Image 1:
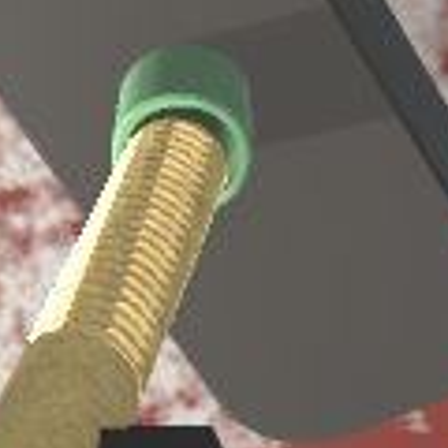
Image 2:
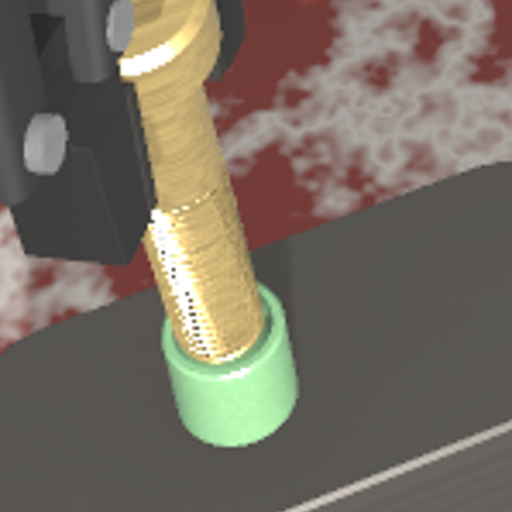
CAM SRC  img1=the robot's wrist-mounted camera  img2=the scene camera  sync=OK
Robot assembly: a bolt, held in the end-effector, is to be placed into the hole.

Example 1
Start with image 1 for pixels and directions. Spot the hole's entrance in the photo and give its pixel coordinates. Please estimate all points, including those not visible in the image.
[181, 157]

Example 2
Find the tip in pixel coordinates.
[177, 160]

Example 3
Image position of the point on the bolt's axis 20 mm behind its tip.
[123, 281]

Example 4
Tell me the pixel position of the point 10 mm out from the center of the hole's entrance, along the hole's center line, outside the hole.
[177, 209]

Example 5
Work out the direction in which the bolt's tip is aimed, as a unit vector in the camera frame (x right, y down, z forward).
[0.35, -0.50, 0.79]

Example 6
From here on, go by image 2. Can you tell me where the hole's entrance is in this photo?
[222, 325]

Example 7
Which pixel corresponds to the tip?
[218, 321]

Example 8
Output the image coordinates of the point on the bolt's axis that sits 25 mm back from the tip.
[185, 208]

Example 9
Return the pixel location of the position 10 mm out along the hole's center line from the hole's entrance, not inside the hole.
[209, 265]

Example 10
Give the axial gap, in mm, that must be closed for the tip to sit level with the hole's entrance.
1.0 mm

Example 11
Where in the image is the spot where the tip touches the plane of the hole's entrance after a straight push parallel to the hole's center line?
[220, 327]

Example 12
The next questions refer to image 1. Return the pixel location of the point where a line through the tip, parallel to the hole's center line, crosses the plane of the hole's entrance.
[178, 155]

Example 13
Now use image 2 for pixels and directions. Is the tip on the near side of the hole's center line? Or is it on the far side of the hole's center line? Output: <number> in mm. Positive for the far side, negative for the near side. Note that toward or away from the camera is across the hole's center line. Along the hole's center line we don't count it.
-0.2

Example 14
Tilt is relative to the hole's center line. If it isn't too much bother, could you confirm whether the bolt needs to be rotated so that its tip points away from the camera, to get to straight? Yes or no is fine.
No

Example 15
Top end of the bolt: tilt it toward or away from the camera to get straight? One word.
away

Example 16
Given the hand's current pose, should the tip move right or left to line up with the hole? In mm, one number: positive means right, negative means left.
0.3

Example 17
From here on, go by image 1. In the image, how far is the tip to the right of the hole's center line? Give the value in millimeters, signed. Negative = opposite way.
-0.3

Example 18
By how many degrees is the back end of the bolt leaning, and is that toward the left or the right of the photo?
11°, toward the left.
